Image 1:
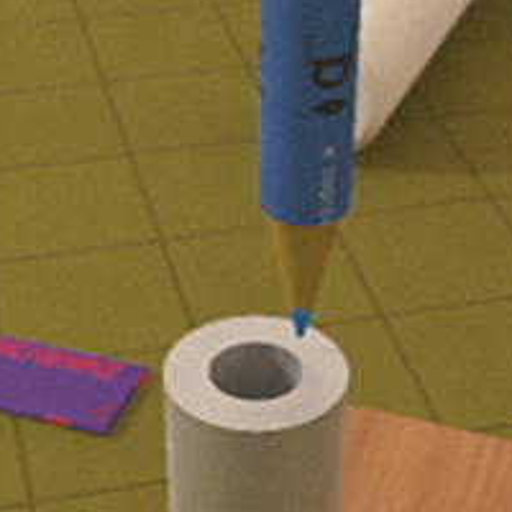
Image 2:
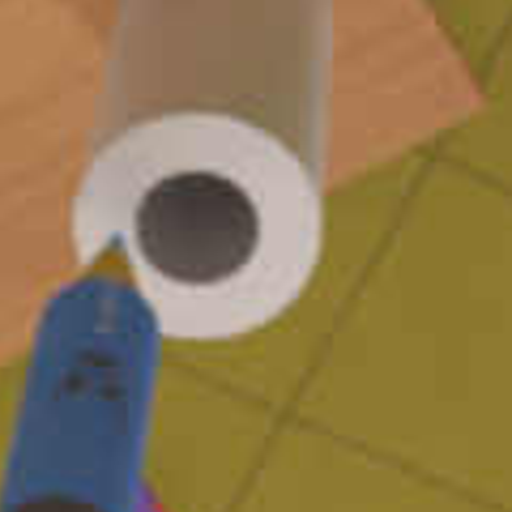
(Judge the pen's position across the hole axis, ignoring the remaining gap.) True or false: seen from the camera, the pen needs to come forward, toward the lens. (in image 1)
True
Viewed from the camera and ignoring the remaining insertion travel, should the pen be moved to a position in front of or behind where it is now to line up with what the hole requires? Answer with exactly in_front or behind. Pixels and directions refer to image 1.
in_front
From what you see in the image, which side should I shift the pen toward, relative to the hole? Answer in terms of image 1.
The left
